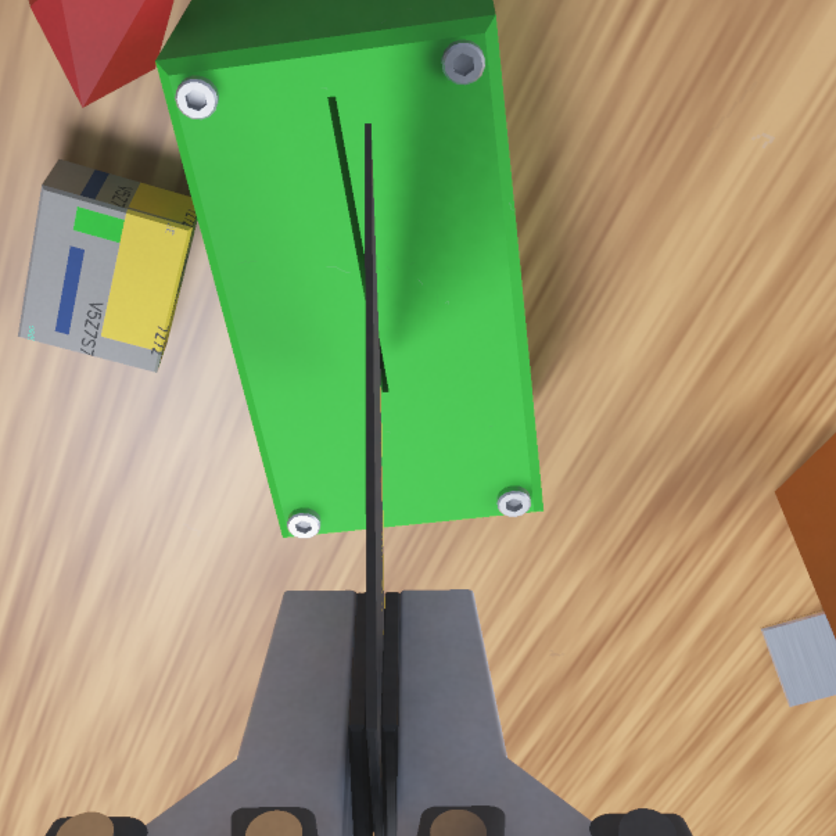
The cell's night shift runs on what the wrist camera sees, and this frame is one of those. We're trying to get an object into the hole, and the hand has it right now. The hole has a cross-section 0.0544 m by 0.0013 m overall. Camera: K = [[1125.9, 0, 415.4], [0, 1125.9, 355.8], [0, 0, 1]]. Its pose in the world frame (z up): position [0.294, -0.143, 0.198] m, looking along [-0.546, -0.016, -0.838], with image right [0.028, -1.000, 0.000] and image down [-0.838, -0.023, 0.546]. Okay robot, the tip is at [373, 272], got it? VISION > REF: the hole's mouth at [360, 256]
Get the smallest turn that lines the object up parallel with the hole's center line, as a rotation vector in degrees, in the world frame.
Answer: [-2, 13, 0]

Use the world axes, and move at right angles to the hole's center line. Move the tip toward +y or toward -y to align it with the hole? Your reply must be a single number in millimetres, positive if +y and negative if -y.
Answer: +2

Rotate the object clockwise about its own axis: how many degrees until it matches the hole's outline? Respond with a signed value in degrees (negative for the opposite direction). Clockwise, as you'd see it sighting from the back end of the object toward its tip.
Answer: -7

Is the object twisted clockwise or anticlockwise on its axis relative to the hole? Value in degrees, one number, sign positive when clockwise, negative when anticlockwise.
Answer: +7

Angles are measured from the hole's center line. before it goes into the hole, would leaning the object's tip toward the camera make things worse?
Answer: yes

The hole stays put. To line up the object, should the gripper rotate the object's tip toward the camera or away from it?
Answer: Rotate the tip 13° away from the camera.

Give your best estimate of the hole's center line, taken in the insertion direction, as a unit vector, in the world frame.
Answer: [0.00, 0.00, -1.00]

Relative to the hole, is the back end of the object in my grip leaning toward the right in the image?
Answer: Yes

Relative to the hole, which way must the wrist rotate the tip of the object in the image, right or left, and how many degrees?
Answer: Right, 3 degrees

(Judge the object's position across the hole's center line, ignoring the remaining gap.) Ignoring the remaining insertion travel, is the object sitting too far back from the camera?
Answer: No.

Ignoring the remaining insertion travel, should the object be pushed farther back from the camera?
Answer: Yes.

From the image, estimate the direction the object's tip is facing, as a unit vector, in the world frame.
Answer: [0.22, 0.04, -0.97]

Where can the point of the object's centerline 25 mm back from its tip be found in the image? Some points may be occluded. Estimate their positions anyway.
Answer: [375, 395]

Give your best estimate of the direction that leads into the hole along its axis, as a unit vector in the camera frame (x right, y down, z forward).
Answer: [0.00, -0.55, 0.84]

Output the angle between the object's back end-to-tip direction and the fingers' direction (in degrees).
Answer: 18

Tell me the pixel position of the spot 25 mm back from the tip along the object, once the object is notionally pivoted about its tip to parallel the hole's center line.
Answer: [367, 363]

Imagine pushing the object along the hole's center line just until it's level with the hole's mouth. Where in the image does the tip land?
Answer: [376, 235]
